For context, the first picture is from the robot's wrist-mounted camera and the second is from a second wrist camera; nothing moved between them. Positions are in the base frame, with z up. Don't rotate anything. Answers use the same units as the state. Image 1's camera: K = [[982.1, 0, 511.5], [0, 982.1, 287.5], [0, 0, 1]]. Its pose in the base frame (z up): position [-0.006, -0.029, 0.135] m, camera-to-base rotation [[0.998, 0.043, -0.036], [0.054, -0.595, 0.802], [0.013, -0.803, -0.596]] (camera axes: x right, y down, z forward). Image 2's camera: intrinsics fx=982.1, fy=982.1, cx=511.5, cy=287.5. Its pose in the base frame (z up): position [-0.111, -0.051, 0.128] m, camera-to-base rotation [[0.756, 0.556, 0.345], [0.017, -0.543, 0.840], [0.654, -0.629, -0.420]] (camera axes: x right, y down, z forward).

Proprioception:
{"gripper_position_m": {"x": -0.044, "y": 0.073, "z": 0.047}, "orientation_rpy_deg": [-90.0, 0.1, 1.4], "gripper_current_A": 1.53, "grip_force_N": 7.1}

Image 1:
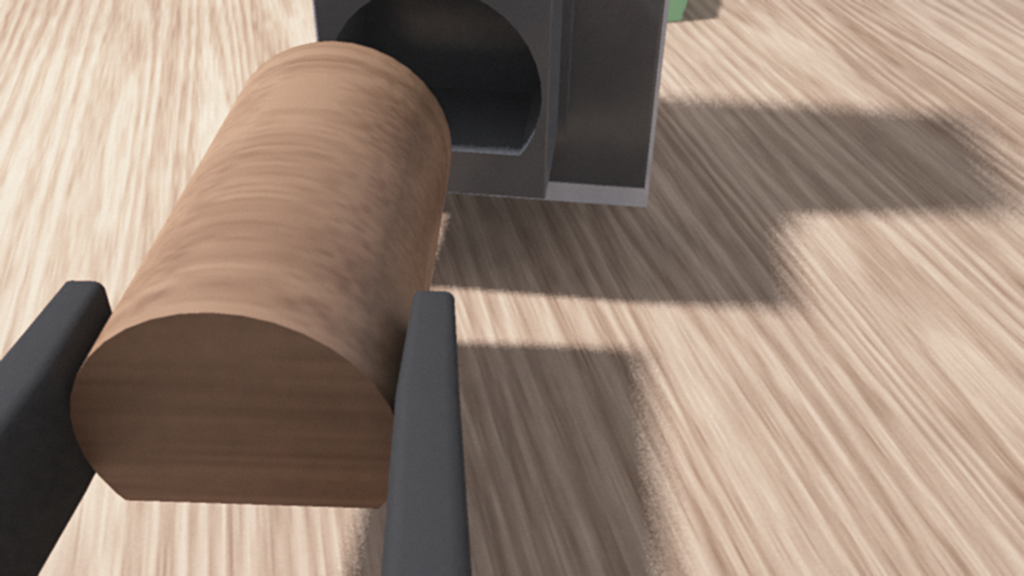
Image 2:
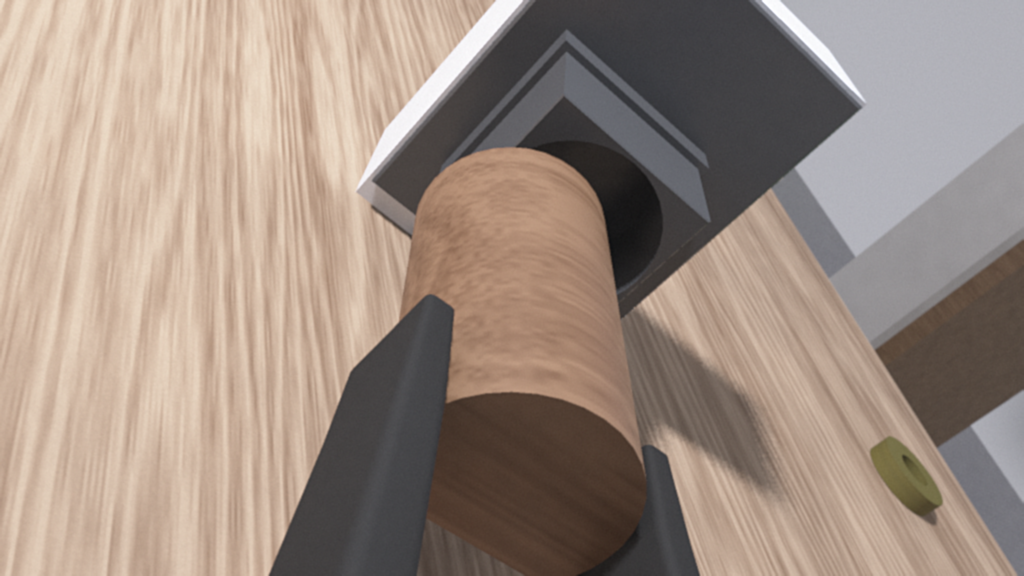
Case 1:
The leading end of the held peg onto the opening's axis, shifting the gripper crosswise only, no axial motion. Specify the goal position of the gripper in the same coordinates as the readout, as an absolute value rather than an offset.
{"x": -0.030, "y": 0.072, "z": 0.050}
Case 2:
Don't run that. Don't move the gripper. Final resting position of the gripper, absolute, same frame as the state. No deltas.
{"x": -0.044, "y": 0.073, "z": 0.047}
